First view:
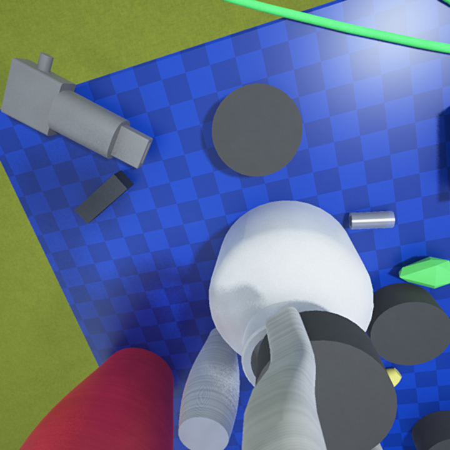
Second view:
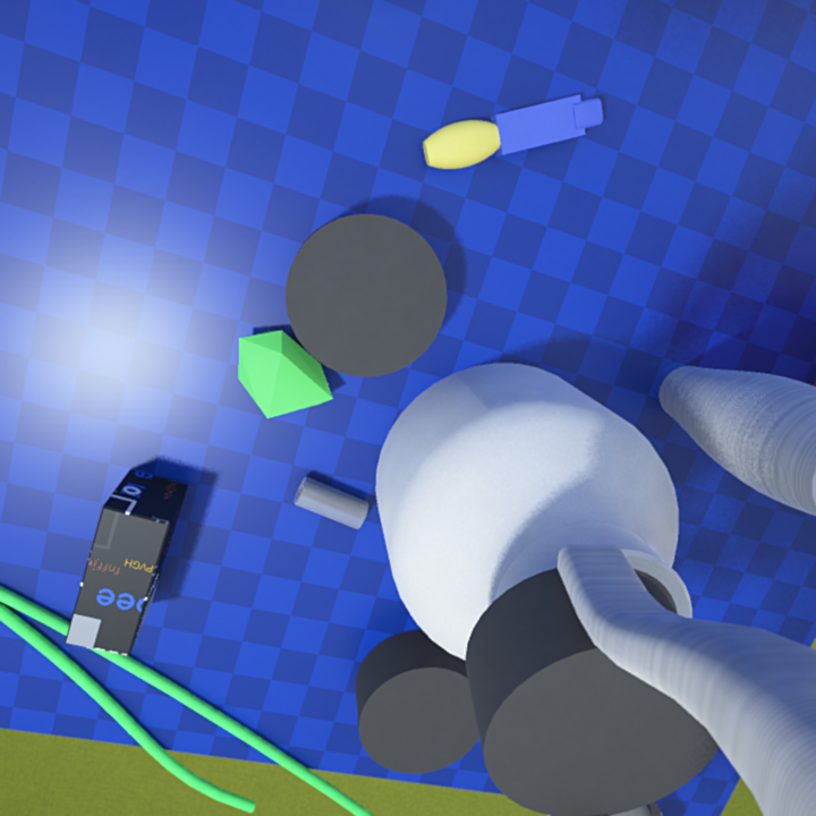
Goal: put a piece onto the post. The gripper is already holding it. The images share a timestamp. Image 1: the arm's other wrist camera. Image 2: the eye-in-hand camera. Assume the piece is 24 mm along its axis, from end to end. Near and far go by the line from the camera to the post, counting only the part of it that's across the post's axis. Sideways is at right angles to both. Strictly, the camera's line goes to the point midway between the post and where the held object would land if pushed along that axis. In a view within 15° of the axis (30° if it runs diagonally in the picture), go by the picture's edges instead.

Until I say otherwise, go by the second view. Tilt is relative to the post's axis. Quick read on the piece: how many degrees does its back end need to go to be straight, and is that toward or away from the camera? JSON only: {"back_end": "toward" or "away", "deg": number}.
{"back_end": "toward", "deg": 5}
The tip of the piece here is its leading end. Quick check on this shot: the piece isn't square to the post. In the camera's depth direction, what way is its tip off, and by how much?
Toward the camera, 5°
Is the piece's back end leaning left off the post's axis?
yes
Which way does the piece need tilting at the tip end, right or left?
Left
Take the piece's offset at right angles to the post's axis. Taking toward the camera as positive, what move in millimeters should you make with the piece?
-6 mm
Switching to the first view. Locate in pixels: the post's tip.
(293, 364)
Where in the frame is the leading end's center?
(316, 364)
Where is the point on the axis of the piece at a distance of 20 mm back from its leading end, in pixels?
(322, 396)
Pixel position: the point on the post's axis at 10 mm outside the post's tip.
(295, 381)
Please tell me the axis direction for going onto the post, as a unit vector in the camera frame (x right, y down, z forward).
[0.12, -0.35, 0.93]
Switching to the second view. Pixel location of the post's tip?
(603, 637)
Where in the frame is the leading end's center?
(571, 648)
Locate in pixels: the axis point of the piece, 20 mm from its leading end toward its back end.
(601, 722)
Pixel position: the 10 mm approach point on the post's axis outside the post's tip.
(622, 665)
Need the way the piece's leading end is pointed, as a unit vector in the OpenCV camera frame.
[-0.08, -0.41, 0.91]
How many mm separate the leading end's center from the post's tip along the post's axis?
4 mm
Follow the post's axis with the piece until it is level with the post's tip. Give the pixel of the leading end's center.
(564, 638)
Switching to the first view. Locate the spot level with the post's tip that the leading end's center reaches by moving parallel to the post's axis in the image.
(315, 357)
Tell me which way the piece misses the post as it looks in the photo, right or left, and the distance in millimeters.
Right, 10 millimeters
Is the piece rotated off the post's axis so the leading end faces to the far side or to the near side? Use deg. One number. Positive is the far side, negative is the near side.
9
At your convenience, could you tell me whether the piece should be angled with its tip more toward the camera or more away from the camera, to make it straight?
Toward
